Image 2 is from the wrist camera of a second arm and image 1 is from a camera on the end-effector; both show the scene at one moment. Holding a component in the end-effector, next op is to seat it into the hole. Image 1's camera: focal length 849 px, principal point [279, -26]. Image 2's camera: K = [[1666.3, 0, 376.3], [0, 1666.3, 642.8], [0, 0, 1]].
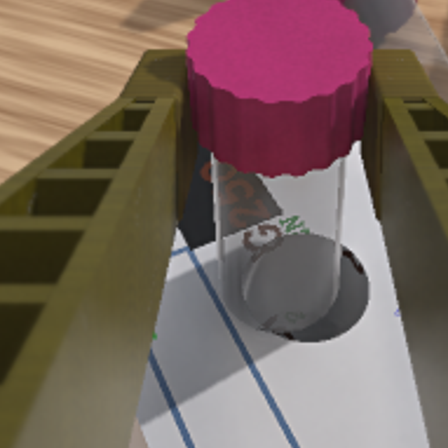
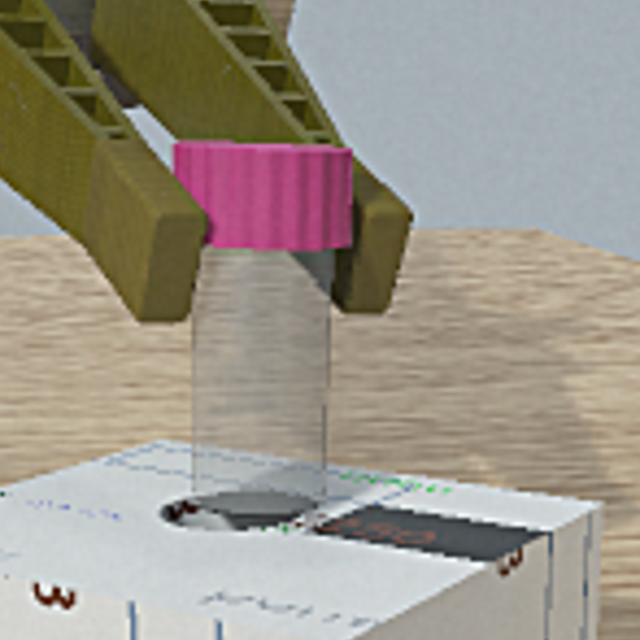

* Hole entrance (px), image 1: [305, 284]
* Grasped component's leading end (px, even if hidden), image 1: [279, 282]
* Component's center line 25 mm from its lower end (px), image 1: [279, 183]
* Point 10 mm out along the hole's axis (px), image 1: [309, 247]
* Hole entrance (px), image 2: [231, 511]
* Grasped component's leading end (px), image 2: [258, 504]
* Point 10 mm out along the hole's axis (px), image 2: [229, 448]
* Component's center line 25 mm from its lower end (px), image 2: [260, 344]
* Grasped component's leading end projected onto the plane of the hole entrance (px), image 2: [258, 507]
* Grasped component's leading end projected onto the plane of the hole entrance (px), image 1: [278, 284]

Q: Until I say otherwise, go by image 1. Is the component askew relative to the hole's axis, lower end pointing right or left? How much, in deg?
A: 2 degrees right

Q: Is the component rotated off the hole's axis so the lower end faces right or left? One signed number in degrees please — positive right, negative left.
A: 2
